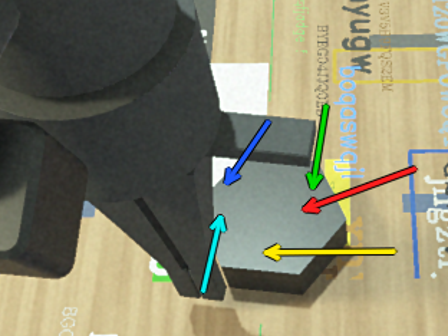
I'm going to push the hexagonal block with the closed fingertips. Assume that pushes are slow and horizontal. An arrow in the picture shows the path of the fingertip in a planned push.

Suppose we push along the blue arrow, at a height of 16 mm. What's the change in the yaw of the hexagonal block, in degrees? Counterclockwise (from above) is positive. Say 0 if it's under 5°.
17
